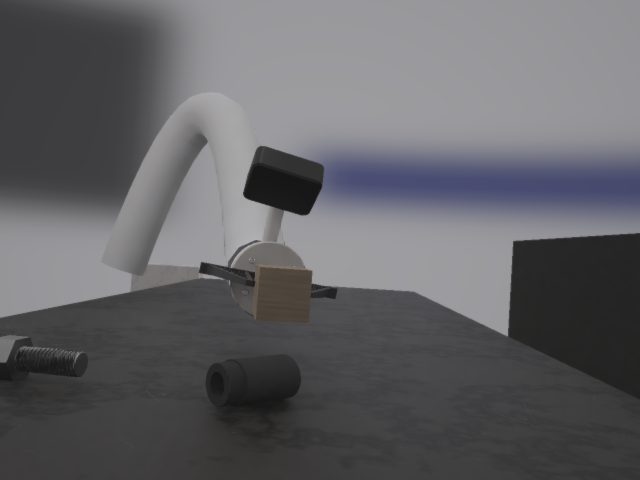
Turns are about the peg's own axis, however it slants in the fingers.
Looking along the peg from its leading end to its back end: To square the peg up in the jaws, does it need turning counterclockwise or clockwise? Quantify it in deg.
Clockwise, 7.2°

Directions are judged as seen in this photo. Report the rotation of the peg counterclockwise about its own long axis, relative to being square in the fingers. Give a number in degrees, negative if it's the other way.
7.2

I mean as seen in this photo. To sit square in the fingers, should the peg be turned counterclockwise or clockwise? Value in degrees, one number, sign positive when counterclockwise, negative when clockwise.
-7.2
